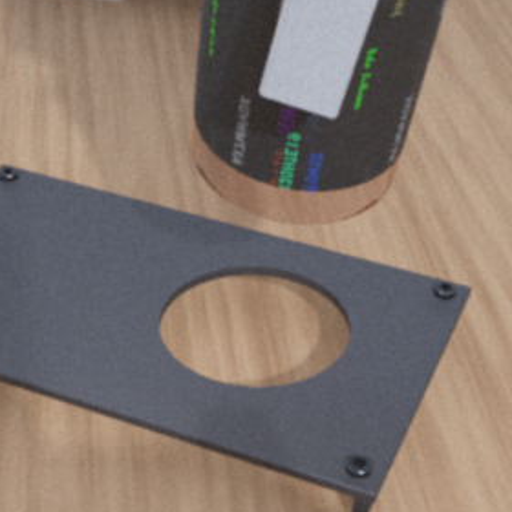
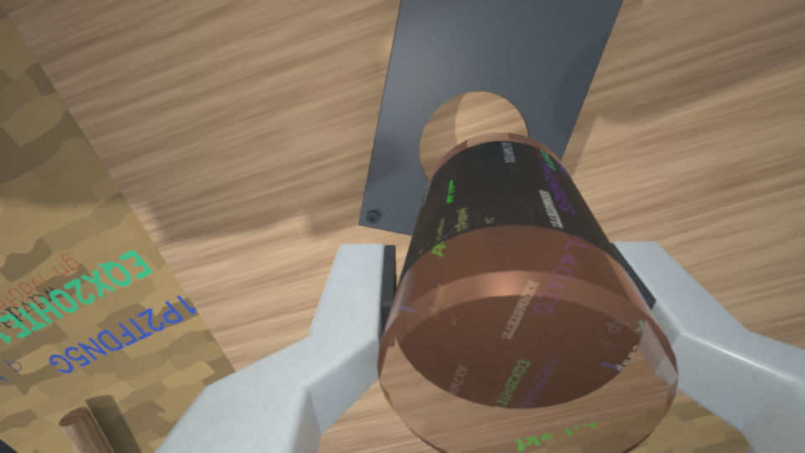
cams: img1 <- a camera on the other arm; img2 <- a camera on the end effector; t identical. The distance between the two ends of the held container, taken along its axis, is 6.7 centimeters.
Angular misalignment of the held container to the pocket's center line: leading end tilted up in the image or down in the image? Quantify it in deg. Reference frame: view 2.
6° up

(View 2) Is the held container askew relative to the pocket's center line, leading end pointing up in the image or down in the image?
up

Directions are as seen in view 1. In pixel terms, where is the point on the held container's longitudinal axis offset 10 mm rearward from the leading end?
(300,117)

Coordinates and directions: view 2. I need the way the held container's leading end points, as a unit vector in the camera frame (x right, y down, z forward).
[0.16, -0.47, 0.87]

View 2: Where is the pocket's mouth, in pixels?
(474,150)

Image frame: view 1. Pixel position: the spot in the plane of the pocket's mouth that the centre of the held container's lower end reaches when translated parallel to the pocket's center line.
(279,328)

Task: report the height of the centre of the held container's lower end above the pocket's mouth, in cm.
4.4

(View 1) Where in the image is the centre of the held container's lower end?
(292,158)

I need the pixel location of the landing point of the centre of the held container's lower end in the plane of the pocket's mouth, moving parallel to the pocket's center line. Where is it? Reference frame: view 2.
(471,164)

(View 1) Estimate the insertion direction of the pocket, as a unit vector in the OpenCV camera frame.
[-0.02, 0.69, 0.73]

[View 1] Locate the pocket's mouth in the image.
(254,322)

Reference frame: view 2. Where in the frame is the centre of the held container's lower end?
(495,199)

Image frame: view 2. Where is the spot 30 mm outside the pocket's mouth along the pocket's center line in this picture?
(490,168)

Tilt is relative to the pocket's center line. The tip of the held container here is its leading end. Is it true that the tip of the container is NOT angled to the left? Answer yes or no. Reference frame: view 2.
yes

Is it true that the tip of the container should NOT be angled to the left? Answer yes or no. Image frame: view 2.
no

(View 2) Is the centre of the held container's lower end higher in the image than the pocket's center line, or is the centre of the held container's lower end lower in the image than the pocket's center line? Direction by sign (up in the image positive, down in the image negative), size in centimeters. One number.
-0.6

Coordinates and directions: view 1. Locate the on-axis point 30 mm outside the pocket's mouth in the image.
(260,210)

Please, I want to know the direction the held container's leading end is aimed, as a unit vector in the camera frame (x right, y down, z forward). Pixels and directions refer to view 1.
[-0.09, 0.54, 0.84]

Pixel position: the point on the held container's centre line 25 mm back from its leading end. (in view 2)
(500,243)
